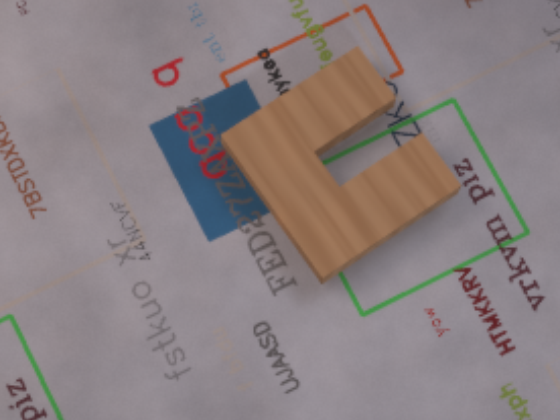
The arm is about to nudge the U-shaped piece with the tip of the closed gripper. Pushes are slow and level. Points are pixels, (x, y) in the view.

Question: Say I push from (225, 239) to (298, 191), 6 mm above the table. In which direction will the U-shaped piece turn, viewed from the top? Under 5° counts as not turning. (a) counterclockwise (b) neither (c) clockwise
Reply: b
